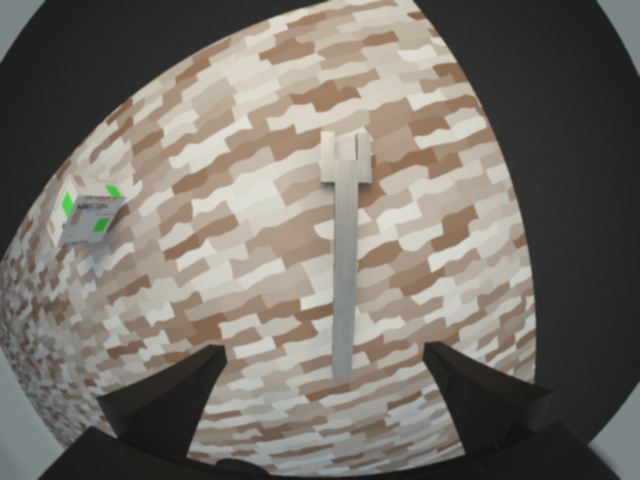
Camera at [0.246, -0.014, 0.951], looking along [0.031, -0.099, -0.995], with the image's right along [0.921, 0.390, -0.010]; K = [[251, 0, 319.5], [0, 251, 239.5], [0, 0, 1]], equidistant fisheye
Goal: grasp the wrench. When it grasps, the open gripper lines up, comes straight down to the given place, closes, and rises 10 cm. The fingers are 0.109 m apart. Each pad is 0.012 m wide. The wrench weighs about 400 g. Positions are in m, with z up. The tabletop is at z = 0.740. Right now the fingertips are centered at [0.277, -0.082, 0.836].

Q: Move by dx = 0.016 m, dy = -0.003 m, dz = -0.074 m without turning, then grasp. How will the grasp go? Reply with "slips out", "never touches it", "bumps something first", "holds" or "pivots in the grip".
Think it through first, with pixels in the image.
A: Open fingertips: [273, 318] and [404, 315]
Their height above the table: 0.023 m
Way in: clear.
Between the pads: nothing. They close 0.012 m short of it.
Answer: never touches it
